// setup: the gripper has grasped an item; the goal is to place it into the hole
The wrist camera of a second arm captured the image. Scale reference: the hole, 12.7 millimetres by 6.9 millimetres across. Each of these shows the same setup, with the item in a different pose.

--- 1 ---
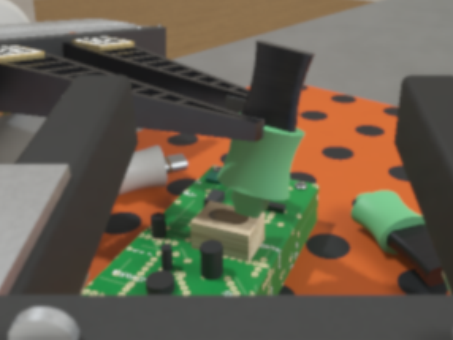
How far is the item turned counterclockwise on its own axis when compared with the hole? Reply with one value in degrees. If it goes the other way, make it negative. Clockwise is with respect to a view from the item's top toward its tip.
+7

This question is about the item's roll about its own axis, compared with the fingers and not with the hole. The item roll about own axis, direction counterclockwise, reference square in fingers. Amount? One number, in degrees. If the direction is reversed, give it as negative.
+20
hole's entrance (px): (228, 216)

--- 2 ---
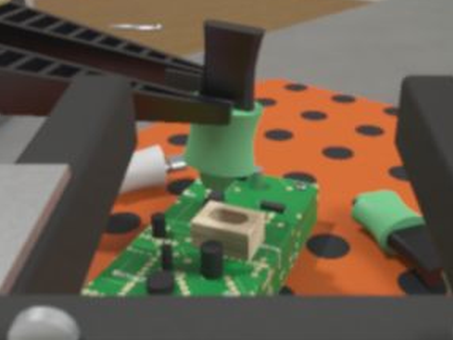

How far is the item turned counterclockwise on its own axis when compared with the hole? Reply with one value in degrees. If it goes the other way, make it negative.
+11

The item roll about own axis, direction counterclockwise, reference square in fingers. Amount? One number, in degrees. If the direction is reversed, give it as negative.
0
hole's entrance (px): (228, 216)

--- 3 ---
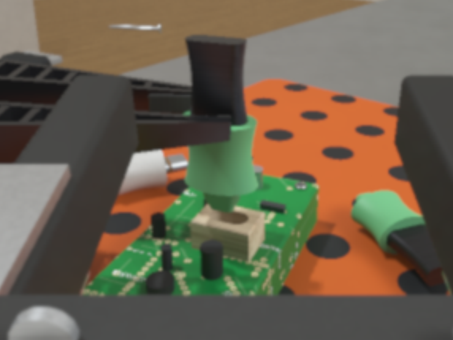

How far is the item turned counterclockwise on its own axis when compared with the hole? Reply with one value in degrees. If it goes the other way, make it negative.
-1

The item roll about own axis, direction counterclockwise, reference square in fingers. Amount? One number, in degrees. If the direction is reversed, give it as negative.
-22
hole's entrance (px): (228, 216)

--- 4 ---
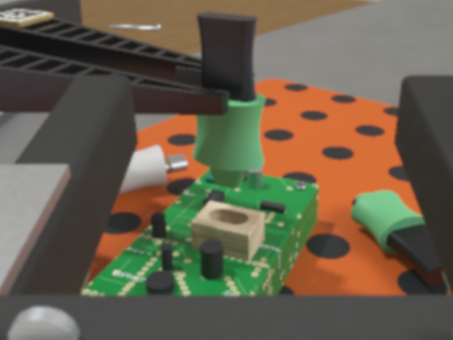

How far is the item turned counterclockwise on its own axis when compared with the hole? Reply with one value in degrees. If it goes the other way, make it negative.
0

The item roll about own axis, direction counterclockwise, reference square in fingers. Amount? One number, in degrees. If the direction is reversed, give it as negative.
0
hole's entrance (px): (228, 216)

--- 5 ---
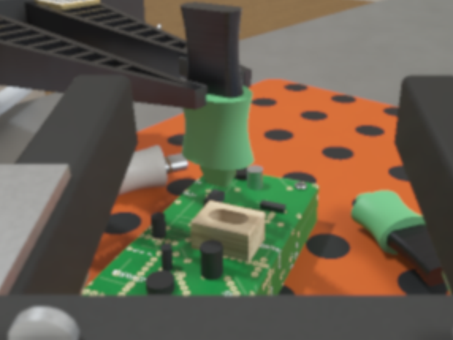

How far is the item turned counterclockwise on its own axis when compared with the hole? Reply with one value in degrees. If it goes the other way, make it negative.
-8

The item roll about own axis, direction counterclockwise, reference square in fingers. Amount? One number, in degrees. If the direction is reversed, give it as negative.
+8
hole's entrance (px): (228, 216)

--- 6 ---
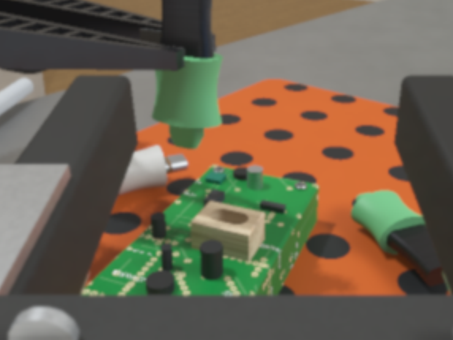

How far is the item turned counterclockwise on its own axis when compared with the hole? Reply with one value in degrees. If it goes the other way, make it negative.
-2

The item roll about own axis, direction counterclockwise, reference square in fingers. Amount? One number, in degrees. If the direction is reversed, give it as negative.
0
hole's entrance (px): (228, 216)

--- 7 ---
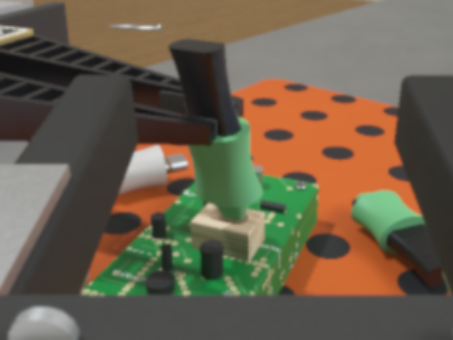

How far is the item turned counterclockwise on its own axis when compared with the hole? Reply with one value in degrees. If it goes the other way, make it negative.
-20

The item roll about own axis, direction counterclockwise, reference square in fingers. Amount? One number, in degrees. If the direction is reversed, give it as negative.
-20
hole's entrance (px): (228, 216)

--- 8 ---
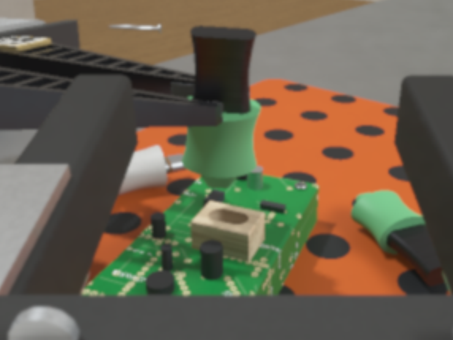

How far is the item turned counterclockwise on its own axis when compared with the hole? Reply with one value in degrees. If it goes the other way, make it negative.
+21

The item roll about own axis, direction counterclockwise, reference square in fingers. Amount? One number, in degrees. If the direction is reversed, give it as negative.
+22
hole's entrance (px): (228, 216)
